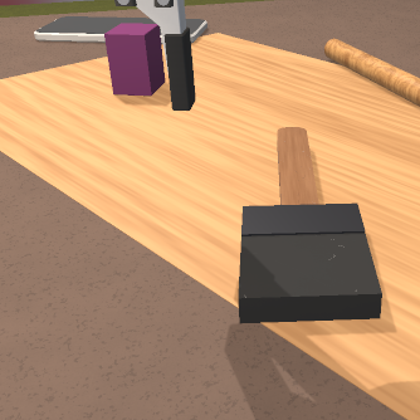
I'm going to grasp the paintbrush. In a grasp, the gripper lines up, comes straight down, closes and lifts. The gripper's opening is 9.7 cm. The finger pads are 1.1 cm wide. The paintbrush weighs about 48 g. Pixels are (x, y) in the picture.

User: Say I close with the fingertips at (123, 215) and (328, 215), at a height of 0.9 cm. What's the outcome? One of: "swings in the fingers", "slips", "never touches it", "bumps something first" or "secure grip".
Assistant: bumps something first
